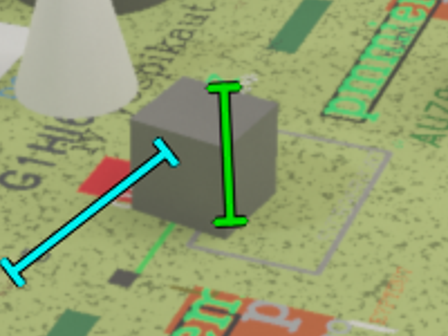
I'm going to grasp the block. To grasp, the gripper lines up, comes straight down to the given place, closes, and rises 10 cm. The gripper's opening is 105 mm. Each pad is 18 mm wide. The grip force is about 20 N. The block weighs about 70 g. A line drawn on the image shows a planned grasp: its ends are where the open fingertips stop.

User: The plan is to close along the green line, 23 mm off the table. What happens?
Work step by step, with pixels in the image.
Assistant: Open fingertips: (230, 221) and (223, 87)
Way in: clear.
The fingers overlap it by 19 mm from their tips.
Width at the pads: 51 mm
Once gripped, the pads press on it about 10° from head-on.
Weight: about 70 g
Center of mass: (204, 156), 10 mm horizontally from the middle of where it's gripped
The pads can hold that.
Answer: It's held firmly, and lifts cleanly.
